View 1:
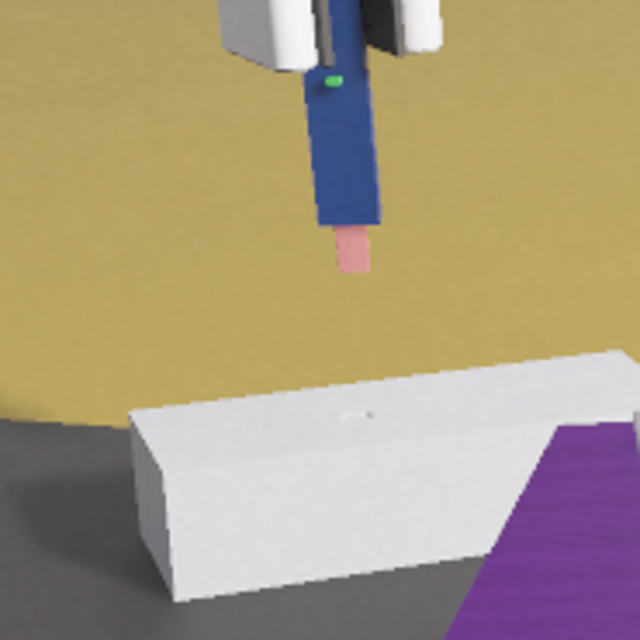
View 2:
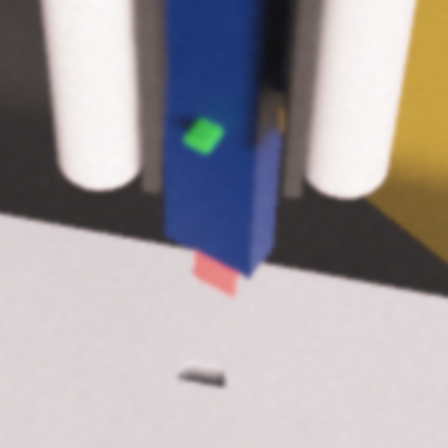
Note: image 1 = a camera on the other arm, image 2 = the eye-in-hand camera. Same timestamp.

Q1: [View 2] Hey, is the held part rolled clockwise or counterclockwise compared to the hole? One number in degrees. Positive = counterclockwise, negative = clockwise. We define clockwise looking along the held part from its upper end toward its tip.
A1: -21
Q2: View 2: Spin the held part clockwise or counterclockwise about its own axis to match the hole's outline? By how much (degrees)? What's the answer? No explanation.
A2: Counterclockwise, 21°
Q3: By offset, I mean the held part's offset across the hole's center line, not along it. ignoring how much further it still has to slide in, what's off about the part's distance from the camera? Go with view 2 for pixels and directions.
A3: it's too close
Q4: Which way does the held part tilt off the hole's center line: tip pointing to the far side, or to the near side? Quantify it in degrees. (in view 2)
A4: 0°
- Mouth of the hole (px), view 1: [356, 415]
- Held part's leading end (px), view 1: [355, 270]
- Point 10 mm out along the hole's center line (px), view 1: [352, 342]
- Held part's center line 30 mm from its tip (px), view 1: [332, 31]
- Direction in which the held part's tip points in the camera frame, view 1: [0.04, 0.90, 0.44]
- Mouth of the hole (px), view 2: [203, 374]
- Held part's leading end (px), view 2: [218, 281]
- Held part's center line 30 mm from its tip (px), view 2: [224, 63]
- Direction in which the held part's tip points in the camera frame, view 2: [-0.02, 0.55, 0.84]
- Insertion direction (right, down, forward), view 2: [-0.06, 0.54, 0.84]
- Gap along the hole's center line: 19.9 mm
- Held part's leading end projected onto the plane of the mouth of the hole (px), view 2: [206, 387]
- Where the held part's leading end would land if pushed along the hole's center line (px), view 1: [363, 417]
